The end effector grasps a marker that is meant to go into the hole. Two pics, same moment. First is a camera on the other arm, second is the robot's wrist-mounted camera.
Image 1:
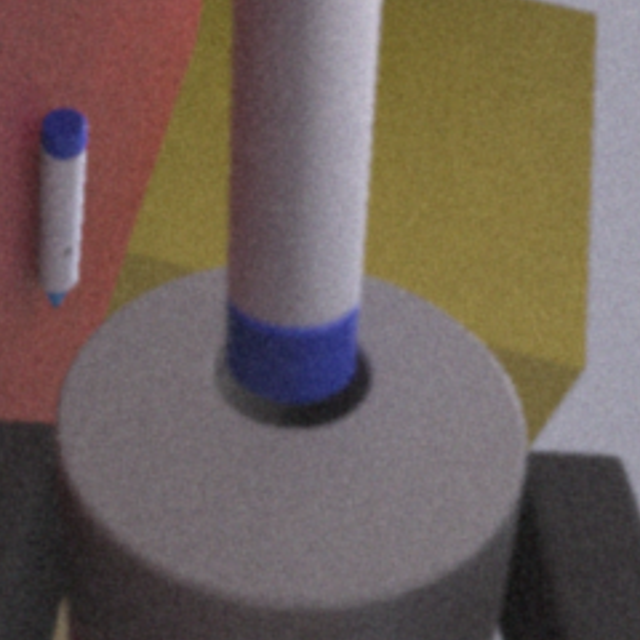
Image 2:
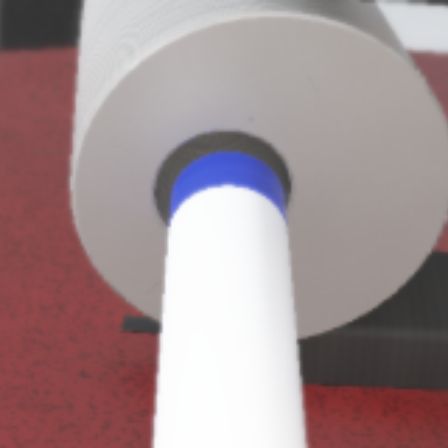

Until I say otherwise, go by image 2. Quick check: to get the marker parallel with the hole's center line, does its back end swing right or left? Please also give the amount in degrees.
5 degrees right
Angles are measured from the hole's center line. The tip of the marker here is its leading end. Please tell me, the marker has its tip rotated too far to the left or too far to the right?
Too far to the right.
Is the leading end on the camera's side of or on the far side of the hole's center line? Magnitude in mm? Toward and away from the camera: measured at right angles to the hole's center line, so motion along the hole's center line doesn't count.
0.3 mm to the far side
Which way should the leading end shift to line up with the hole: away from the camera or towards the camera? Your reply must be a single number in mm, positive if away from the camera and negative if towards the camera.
-0.3
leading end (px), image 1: [289, 367]
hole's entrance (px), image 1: [291, 368]
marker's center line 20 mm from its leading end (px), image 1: [297, 190]
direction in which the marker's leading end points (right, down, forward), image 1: [-0.02, 0.92, 0.38]
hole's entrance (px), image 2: [223, 193]
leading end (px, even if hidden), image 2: [227, 197]
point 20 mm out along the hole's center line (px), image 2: [239, 285]
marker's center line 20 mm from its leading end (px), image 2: [228, 290]
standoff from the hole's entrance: 0.5 mm
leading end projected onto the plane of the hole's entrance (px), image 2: [227, 194]
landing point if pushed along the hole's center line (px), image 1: [289, 371]
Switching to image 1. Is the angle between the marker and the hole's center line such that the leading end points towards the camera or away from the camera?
towards
